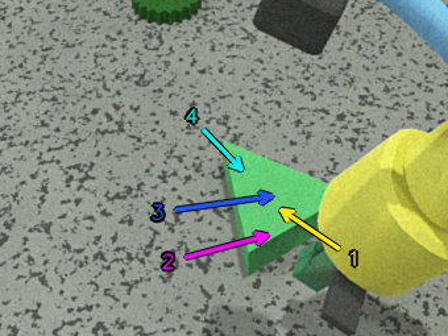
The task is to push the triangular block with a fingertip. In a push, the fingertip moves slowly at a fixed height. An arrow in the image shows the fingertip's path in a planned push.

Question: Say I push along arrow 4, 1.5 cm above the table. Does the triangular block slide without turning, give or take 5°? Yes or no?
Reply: Yes
